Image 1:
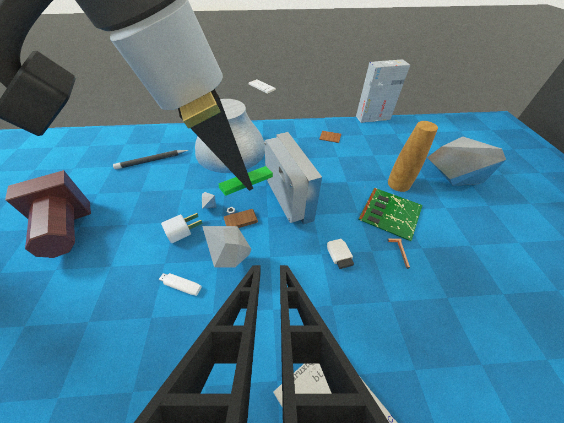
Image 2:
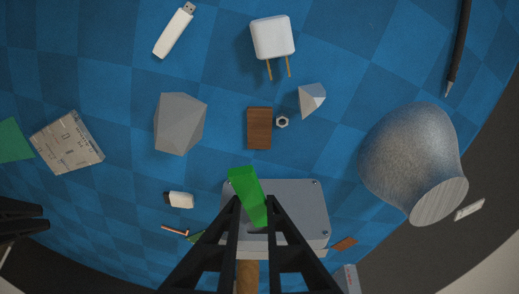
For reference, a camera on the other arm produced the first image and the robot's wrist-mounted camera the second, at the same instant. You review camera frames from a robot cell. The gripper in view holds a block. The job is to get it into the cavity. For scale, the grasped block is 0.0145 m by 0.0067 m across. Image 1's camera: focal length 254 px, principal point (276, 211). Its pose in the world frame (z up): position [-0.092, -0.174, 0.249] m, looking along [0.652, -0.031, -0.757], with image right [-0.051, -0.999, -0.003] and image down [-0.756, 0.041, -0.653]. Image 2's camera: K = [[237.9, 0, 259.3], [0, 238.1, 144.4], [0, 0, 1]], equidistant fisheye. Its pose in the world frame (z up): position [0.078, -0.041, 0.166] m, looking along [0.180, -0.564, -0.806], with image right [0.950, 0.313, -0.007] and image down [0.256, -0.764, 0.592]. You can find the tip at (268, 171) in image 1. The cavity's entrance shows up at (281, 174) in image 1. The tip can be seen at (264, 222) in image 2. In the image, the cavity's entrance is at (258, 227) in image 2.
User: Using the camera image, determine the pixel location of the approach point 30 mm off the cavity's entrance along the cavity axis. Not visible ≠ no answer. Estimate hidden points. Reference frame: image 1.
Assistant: (256, 180)
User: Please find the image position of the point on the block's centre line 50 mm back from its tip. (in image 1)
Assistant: (228, 187)
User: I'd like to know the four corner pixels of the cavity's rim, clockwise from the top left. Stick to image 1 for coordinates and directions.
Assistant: (278, 165), (284, 175), (284, 182), (278, 172)
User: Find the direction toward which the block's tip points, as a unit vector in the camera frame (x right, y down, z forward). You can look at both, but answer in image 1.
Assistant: [0.81, -0.39, 0.44]
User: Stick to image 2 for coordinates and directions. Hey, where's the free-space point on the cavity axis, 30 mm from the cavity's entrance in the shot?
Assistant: (257, 203)
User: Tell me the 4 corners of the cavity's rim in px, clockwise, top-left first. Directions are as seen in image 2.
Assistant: (246, 222), (269, 222), (269, 233), (246, 233)
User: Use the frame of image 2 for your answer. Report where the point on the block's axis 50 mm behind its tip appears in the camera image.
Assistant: (243, 179)
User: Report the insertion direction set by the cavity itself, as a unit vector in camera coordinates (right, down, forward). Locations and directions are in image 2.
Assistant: [0.00, 0.81, 0.59]
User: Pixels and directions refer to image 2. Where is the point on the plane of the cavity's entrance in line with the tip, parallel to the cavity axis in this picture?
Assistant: (264, 232)
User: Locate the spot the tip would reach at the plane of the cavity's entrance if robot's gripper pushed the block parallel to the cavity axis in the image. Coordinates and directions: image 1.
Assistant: (280, 168)
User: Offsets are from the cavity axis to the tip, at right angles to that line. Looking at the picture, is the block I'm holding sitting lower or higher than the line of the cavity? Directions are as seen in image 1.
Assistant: higher
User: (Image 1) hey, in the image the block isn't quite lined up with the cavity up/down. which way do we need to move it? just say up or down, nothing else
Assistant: down
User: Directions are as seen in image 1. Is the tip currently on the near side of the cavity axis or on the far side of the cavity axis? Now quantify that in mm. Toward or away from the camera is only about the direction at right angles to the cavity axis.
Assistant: Far side, 1 mm
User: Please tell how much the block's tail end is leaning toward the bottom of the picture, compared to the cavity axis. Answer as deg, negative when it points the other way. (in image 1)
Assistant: +6.1
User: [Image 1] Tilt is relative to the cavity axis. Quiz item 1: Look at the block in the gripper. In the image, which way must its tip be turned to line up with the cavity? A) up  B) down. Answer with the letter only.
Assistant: B
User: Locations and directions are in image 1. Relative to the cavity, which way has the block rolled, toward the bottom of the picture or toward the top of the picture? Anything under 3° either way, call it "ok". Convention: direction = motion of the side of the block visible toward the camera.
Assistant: ok
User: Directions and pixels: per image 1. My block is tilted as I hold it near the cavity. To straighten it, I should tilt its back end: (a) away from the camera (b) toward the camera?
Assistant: a
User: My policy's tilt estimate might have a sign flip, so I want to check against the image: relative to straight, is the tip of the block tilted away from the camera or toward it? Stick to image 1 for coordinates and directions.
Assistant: The tip is tilted away from the camera.
